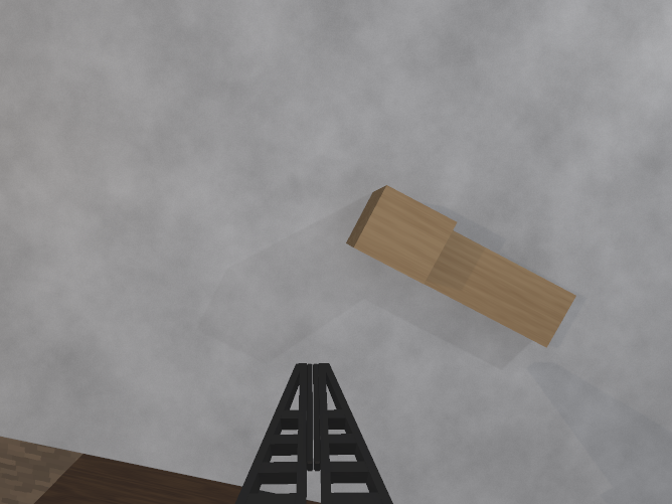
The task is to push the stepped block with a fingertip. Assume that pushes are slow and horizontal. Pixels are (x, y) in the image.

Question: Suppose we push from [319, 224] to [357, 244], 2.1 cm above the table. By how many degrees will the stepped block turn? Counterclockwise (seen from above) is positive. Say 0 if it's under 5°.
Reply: 0
